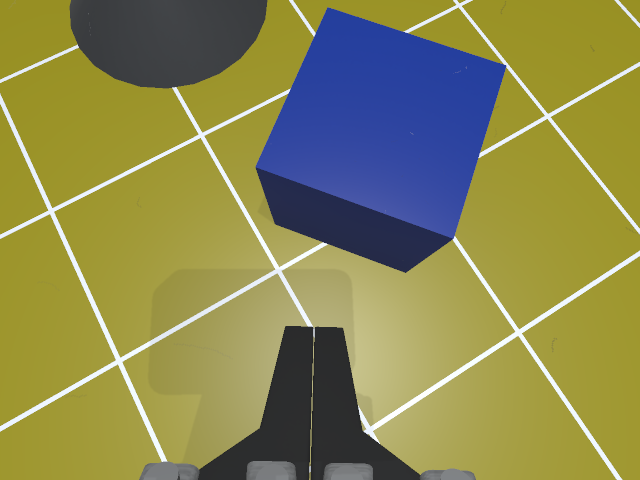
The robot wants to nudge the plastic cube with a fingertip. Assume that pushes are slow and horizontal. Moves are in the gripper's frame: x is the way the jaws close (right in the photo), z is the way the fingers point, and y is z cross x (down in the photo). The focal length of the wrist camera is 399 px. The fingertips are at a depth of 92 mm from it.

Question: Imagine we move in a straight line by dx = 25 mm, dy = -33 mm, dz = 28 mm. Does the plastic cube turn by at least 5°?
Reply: Yes

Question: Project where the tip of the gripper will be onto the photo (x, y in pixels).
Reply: (416, 183)

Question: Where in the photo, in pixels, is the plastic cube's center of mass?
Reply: (371, 157)

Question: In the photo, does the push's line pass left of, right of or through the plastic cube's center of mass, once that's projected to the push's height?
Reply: Right of it

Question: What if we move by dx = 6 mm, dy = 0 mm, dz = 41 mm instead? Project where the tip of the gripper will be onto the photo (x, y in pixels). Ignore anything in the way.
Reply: (335, 265)

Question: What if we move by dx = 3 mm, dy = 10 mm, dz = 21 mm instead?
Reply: (325, 330)

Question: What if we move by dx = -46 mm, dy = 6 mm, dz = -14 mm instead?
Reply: (85, 417)

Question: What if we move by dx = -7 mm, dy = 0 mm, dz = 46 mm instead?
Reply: (294, 255)

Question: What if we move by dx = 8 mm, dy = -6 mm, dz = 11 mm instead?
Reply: (348, 305)
